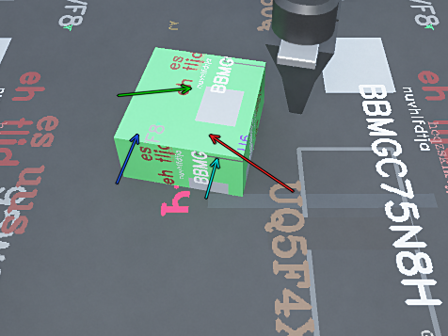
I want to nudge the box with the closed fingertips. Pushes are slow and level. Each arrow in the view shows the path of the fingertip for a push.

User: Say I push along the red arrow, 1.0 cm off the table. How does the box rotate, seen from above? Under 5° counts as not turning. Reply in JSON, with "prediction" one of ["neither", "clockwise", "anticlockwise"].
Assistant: {"prediction": "neither"}
